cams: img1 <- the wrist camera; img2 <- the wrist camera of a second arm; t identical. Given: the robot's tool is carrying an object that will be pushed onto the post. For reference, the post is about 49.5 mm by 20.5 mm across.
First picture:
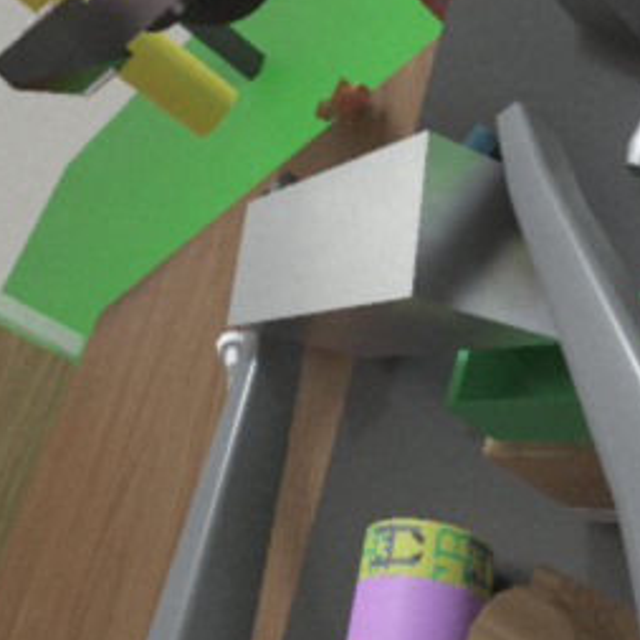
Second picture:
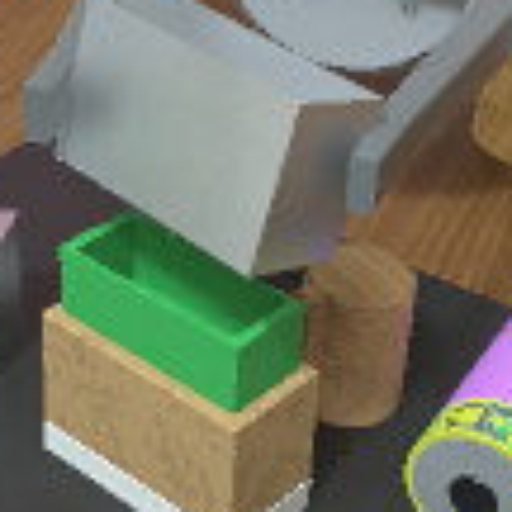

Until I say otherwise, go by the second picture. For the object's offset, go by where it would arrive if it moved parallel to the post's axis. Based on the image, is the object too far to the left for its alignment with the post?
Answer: No

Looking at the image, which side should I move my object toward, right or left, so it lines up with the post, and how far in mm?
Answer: Left, 2 mm

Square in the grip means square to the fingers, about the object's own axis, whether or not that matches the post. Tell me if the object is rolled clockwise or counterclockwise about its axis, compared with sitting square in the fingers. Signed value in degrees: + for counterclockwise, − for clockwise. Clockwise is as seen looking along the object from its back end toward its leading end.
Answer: -25

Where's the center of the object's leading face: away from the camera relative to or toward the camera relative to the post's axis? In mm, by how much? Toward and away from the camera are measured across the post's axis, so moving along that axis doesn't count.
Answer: toward, 7 mm

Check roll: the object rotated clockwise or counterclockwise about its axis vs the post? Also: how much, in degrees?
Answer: clockwise, 3 deg

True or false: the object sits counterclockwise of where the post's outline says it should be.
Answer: False.

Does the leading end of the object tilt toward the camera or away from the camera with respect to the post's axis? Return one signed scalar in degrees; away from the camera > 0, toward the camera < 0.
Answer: -11

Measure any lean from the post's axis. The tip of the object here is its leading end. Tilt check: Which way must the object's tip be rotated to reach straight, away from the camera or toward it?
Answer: The tip must be rotated 11° away from the camera.

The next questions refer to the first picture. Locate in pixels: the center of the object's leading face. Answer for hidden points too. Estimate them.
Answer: (461, 286)

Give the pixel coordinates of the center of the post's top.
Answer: (547, 353)

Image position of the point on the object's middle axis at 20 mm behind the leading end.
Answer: (378, 260)

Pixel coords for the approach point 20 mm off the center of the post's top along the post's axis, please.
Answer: (480, 302)

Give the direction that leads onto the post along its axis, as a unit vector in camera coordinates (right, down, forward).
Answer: [0.70, 0.54, 0.47]

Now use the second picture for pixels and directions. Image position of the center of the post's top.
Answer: (180, 274)

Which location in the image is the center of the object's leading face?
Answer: (190, 207)

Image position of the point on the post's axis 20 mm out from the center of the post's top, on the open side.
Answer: (182, 191)

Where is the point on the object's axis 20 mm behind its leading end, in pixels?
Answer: (216, 111)

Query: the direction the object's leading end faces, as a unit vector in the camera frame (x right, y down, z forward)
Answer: [-0.29, 0.87, 0.39]

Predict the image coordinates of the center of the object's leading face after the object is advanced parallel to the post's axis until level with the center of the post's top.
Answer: (187, 294)

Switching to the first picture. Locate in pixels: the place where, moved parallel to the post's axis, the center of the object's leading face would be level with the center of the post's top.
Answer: (528, 338)

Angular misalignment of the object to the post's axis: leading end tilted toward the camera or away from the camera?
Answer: away
